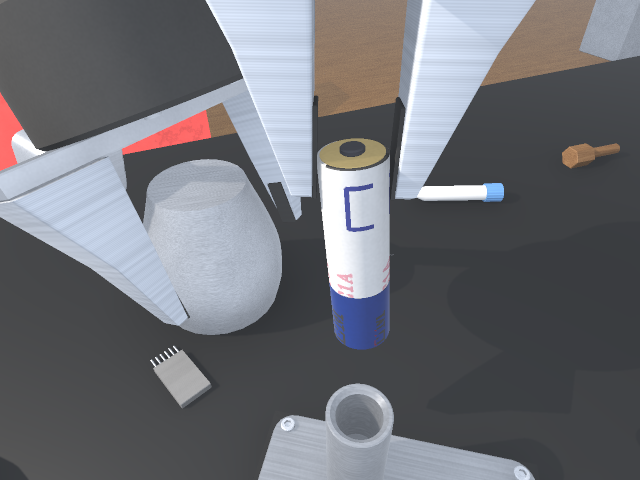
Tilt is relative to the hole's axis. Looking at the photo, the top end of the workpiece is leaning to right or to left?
left

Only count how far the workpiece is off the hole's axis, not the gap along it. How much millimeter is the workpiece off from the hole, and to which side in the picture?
1.1 mm to the left

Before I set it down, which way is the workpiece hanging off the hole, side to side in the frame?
Left

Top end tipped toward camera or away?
away

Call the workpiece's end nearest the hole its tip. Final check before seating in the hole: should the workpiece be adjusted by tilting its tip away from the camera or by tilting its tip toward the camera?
It should be adjusted by tilting its tip 2.6° away from the camera.

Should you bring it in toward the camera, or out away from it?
In toward the camera

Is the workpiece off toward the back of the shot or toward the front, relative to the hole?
Toward the back

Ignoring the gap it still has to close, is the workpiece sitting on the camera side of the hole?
No
